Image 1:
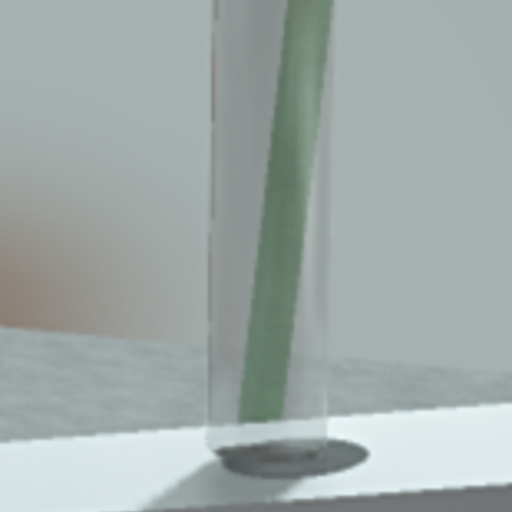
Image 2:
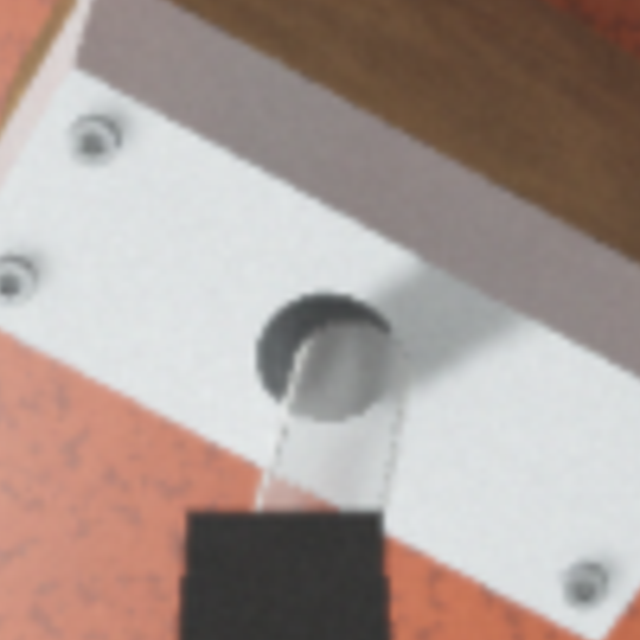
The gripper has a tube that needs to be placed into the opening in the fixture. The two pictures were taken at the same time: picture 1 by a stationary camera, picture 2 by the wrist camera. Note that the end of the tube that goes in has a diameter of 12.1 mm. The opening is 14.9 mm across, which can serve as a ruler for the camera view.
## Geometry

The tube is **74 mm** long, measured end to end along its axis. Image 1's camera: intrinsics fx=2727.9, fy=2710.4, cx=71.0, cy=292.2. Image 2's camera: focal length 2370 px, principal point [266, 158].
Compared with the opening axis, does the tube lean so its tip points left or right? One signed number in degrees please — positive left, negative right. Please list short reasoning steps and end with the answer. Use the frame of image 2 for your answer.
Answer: Tip at [354, 369]
20 mm back along its center line: [331, 468]
If it were straight, that would be at [359, 460]
The difference has a component of 28.2 px left
At about 10.51 px/mm, that's 28.2 / 10.51 = 2.7 mm
Its tail end leans asin(2.7 / 20) = 8° that way, so its tip points right
Answer: -8
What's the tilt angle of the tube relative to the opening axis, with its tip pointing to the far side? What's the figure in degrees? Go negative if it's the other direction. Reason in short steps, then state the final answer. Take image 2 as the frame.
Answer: If it were straight, the tube would be seen about 26° from end-on
It's seen about 29° from end-on
Its tail end leans 29 - 26 = 3° to the far side, so its tip points to the near side
Answer: -3
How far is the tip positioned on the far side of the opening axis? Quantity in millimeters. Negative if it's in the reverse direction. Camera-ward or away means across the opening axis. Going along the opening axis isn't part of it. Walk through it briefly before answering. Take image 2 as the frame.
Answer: Image 2: tip at [354, 369], opening at [326, 358]
Image 1: tip at [266, 453], opening at [295, 457]
Let g be the gap along the axis, d the offset away from image 2's camera, and s the offset to the right in image 2
s ≈ 2.8 mm
In image 2 it looks 1.3 mm out along the axis: 0.43 g + 0.9 d - 0.01 s = 1.3
In image 1 it looks 0.6 mm out along the axis: 0.96 g + 0.22 d - 0.16 s = 0.6
Solving: g = 0.8 mm, d = 1.1 mm
Answer: 1.1
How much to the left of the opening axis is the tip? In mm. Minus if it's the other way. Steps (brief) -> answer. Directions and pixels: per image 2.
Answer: Tip at [354, 369], opening at [326, 358]
Gap along the axis ≈ 0.9 mm
Pushed straight in, it lands at [354, 365]
Its miss has a component of 27.5 px right
Scale that way ≈ 9.68 px/mm
Offset = 27.5 / 9.68 = 2.8 mm
Answer: -2.8
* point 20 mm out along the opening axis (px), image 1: [282, 264]
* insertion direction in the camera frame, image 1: [0.08, 0.97, 0.21]
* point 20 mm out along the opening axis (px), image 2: [328, 447]
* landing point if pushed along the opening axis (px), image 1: [266, 461]
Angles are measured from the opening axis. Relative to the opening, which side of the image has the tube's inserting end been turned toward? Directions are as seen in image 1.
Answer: Left
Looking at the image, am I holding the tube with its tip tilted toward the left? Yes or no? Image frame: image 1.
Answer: Yes
